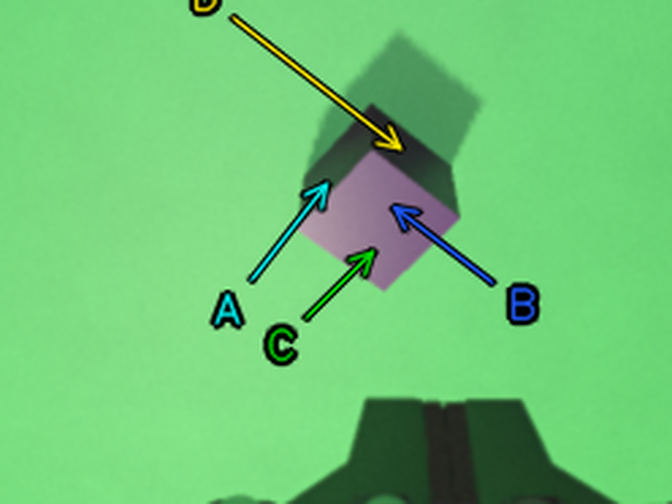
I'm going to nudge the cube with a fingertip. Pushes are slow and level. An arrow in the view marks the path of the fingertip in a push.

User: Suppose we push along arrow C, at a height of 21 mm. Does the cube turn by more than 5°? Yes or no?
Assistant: Yes
